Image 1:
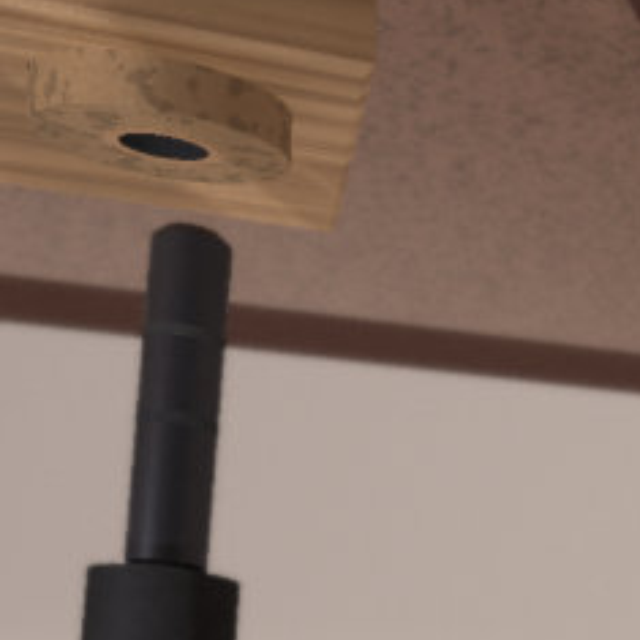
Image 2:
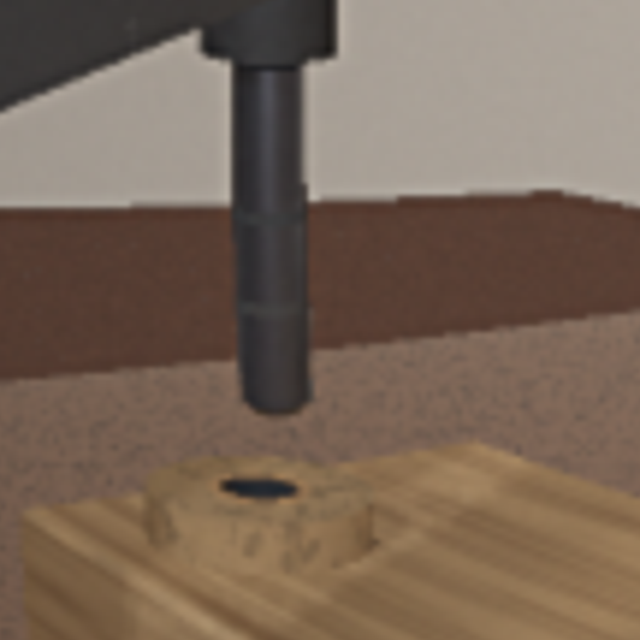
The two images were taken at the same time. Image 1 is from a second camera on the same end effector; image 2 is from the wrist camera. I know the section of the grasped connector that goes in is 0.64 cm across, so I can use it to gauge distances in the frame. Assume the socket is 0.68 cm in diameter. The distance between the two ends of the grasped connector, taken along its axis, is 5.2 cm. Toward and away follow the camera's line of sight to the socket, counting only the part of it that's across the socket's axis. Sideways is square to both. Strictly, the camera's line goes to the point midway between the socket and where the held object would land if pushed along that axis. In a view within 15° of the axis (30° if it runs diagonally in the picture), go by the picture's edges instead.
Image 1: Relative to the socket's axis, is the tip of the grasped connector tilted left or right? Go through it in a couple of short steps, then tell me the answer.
Tip at [193, 233]
30 mm back along its center line: [165, 576]
If it were straight, that would be at [185, 582]
The difference has a component of 21.1 px left
At about 13.13 px/mm, that's 21.1 / 13.13 = 1.6 mm
Its back end leans asin(1.6 / 30) = 3° that way, so its tip points right
So: Right
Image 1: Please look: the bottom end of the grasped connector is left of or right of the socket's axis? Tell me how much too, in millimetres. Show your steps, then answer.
Tip at [193, 233], socket at [164, 146]
Gap along the axis ≈ 6.0 mm
Pushed straight in, it lands at [194, 162]
Its miss has a component of 31.0 px right
Scale that way ≈ 13.44 px/mm
Offset = 31.0 / 13.44 = 2.3 mm
So: Right, 2.3 mm
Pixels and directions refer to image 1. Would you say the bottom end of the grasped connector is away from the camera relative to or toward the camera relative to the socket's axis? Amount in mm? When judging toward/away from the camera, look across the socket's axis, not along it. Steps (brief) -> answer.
Image 1: tip at [193, 233], socket at [164, 146]
Image 2: tip at [277, 408], socket at [259, 488]
Let g be the gap along the axis, d the offset away from image 1's camera, and s the offset to the right in image 1
s ≈ 2.3 mm
In image 1 it looks 6.6 mm out along the axis: 0.96 g + 0.27 d = 6.6
In image 2 it looks 1.5 mm across the axis (right is positive): 0.84 d - 0.54 s = 1.5
Solving: g = 6.0 mm, d = 3.3 mm
So: Away, 3.3 mm
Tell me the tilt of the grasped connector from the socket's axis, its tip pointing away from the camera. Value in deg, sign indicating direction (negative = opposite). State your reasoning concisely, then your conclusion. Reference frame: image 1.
If it were straight, the grasped connector would be seen about 77° from end-on
It's seen about 71° from end-on
Its back end leans 77 - 71 = 6° toward the camera, so its tip points away from the camera
So: 6
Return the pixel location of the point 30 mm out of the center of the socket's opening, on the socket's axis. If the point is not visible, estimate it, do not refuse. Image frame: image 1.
[157, 507]
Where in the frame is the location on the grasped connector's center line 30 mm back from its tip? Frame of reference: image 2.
[268, 52]
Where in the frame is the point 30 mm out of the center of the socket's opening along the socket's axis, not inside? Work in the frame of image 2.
[267, 125]
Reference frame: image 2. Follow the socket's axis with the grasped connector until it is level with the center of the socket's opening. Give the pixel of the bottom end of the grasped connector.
[277, 476]
